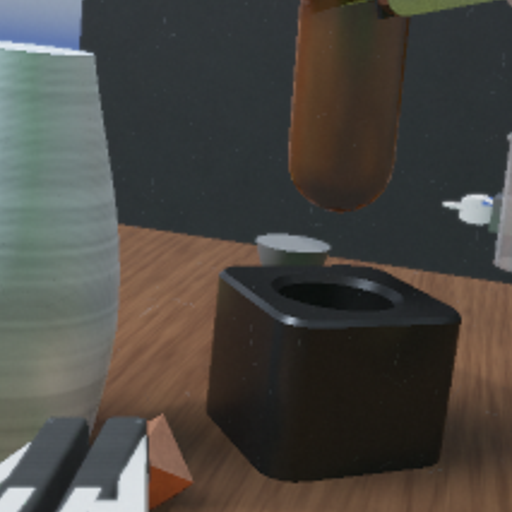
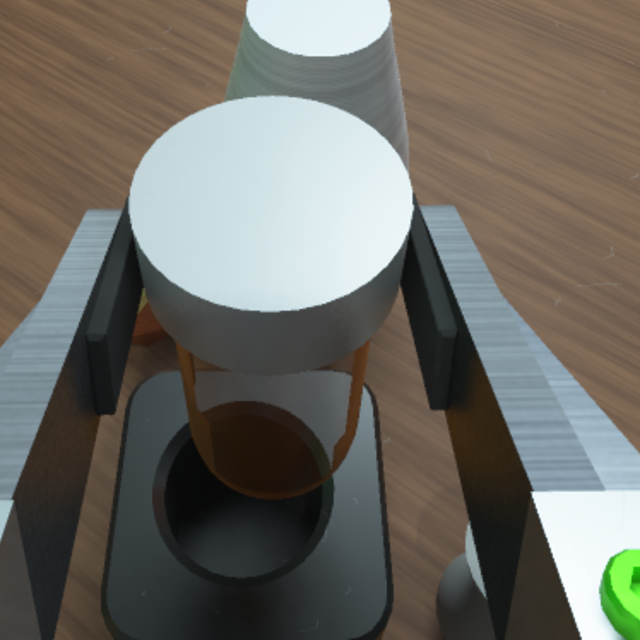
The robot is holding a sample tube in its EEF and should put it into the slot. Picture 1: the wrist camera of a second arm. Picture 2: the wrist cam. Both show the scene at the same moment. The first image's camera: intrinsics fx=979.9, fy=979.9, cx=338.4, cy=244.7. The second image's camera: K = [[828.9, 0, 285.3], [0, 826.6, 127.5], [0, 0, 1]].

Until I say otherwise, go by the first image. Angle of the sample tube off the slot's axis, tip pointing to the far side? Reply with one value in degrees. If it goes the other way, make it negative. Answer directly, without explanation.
+1.1
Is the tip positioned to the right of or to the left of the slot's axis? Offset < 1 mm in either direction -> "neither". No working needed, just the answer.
Left
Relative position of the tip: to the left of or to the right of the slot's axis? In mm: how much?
2.7 mm left
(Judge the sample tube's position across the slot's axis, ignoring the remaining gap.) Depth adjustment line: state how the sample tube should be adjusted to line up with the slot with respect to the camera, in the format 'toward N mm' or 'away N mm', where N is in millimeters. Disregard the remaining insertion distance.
toward 5.1 mm
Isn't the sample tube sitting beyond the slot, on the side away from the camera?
Yes
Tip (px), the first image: (336, 209)
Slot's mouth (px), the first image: (337, 291)
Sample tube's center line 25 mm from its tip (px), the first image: (345, 110)
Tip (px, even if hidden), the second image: (274, 444)
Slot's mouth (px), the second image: (243, 486)
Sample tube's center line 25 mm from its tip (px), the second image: (273, 368)
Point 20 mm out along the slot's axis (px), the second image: (239, 442)
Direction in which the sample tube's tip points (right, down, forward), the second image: [0.00, 0.71, 0.70]
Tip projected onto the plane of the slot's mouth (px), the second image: (274, 487)
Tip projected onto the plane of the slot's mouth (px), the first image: (327, 284)
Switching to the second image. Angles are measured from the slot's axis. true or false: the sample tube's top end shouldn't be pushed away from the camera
true
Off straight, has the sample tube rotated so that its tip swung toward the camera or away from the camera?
Toward the camera
